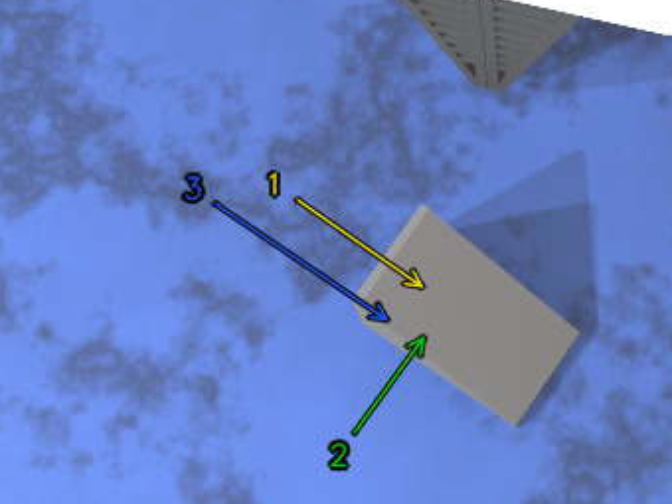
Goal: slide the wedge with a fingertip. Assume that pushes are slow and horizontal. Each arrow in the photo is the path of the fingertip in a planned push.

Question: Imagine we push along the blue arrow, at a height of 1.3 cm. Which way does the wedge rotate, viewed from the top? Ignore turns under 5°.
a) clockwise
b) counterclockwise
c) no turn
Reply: b
